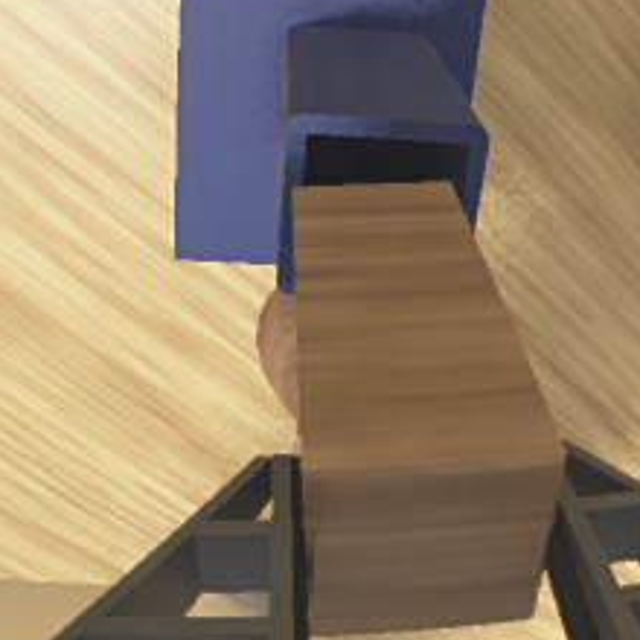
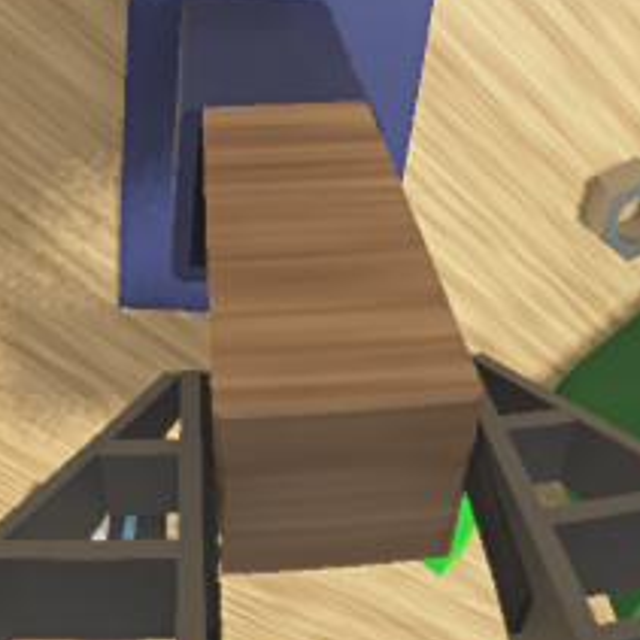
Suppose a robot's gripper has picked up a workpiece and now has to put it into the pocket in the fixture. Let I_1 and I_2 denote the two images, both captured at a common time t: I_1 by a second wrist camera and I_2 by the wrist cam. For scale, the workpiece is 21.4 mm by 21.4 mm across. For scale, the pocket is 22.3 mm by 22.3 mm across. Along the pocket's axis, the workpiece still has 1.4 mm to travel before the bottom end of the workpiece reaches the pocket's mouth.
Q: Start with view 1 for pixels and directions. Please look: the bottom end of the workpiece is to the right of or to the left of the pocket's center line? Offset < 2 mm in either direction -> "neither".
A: Left

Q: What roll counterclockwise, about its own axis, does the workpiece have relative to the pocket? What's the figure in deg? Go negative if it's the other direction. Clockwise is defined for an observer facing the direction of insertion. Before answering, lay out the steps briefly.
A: Across its tip, its midline runs from (299, 256) to (442, 250)
Matched to the pocket, that would run from (299, 249) to (442, 256)
So it's rolled about 6° counterclockwise
Final answer: +6

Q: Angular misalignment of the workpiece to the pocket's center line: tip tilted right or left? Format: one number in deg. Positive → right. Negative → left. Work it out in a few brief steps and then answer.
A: Tip at (371, 253)
50 mm back along its center line: (420, 501)
If it were straight, that would be at (419, 501)
The difference has a component of 0.5 px right
At about 10.83 px/mm, that's 0.5 / 10.83 = 0.0 mm
Its back end leans asin(0.0 / 50) = 0° that way
Final answer: 0

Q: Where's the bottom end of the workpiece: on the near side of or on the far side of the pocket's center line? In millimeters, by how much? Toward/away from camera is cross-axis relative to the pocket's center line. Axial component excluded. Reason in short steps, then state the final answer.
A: View 1: tip at (371, 253), pocket at (380, 213)
View 2: tip at (284, 174), pocket at (273, 204)
Let g be the gap along the axis, d the offset away from view 1's camera, and s the offset to the right in view 1
s ≈ -2.4 mm
In view 1 it looks 5.0 mm out along the axis: 0.43 g + 0.9 d + 0.02 s = 5.0
In view 2 it looks -3.7 mm out along the axis: 0.51 g - 0.86 d + 0.05 s = -3.7
Solving: g = 1.4 mm, d = 5.0 mm
Final answer: Far side, 5.0 mm

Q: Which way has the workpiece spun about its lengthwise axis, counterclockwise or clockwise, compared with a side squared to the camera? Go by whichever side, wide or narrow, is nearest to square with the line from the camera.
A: Clockwise
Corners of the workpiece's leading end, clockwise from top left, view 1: (296, 189), (445, 184), (439, 311), (302, 317)
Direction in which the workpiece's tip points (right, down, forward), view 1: [-0.04, -0.44, 0.90]
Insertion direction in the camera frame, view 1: [-0.04, -0.44, 0.90]
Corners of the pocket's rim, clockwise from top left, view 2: (199, 127), (363, 136), (341, 273), (189, 266)
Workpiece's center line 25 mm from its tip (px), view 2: (304, 280)
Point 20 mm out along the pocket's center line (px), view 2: (287, 286)
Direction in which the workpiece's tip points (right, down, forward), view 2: [-0.04, -0.44, 0.90]
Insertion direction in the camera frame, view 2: [-0.04, -0.44, 0.90]
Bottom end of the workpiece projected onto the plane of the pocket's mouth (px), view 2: (283, 169)
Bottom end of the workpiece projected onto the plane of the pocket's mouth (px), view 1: (370, 248)
